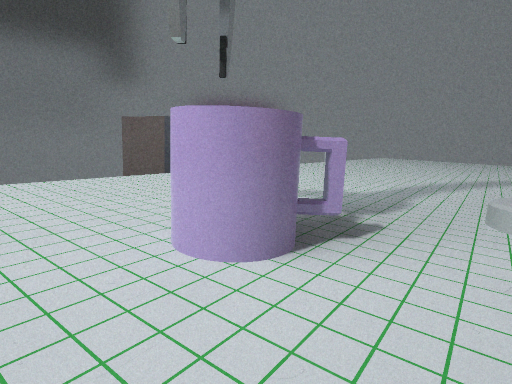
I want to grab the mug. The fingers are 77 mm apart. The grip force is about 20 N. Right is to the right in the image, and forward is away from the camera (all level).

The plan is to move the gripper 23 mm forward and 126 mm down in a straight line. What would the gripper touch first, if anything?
The mug
